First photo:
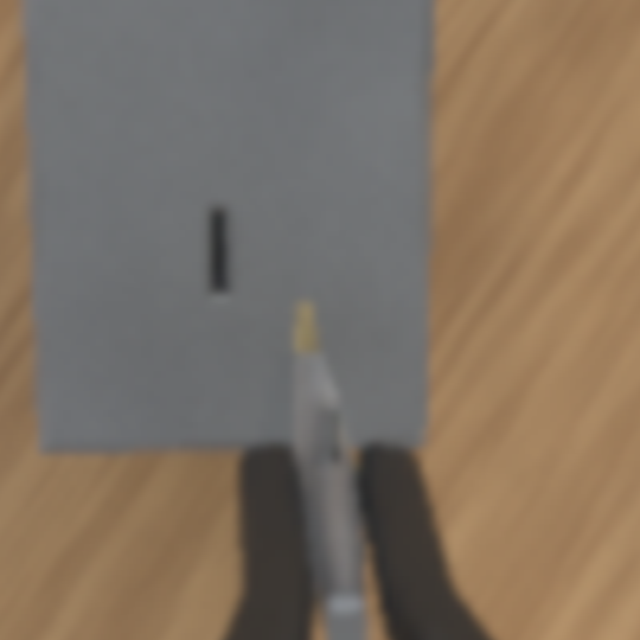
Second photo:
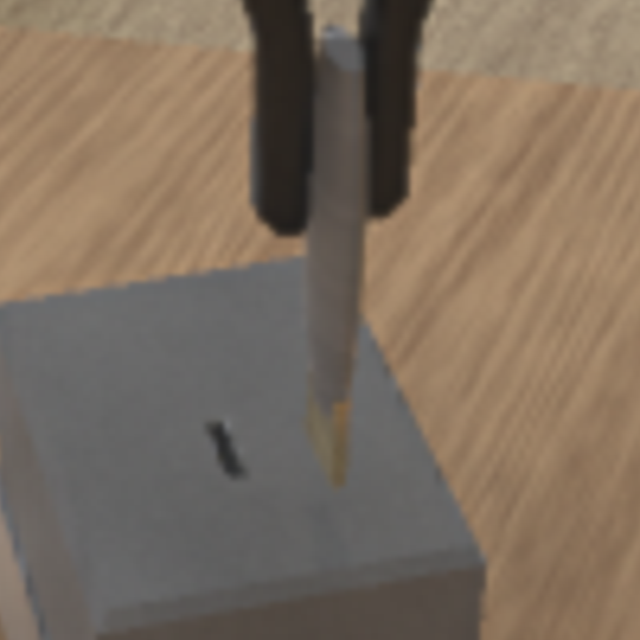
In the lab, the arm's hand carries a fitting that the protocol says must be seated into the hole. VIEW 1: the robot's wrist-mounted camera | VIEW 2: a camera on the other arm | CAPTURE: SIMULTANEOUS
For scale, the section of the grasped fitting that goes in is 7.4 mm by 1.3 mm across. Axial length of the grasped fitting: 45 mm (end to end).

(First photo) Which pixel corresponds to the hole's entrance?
(220, 252)

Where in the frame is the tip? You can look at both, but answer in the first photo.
(304, 341)

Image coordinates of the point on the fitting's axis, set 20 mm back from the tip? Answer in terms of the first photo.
(319, 444)

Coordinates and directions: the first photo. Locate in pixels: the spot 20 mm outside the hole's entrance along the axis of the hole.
(233, 316)

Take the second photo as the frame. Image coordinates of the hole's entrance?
(226, 448)

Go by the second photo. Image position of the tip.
(325, 459)

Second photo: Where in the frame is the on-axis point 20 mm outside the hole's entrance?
(230, 270)

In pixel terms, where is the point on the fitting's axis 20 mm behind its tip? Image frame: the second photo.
(332, 293)

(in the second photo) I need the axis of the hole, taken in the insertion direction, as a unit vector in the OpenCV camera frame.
[0.01, 0.72, 0.69]

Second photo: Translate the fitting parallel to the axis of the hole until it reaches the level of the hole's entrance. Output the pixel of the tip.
(323, 487)

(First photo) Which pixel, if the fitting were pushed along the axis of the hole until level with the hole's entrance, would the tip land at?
(300, 330)

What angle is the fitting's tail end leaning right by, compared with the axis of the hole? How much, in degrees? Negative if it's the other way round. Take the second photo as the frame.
-1

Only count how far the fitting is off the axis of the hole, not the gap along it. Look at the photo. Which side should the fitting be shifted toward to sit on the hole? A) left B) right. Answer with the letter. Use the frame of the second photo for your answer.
A

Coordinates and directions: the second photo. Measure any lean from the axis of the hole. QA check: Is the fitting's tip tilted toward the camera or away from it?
The tip is tilted 6° away from the camera.

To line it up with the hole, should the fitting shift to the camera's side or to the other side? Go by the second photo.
the other side

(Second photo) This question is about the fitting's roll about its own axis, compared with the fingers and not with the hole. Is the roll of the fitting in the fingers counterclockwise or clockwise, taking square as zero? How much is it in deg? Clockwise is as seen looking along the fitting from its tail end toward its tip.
2° counterclockwise

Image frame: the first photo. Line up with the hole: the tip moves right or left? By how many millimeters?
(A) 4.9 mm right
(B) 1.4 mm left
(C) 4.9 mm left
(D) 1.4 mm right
C

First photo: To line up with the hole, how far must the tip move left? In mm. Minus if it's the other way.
4.9
